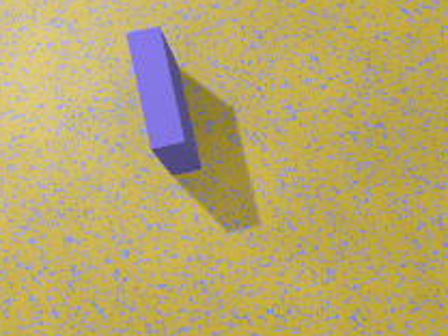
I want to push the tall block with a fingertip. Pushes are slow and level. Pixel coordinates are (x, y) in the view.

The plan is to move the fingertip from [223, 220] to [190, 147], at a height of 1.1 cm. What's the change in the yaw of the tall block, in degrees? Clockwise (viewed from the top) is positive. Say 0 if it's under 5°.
0

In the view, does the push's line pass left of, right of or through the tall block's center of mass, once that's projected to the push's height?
Through it

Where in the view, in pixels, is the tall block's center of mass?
[166, 105]

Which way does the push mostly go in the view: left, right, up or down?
up
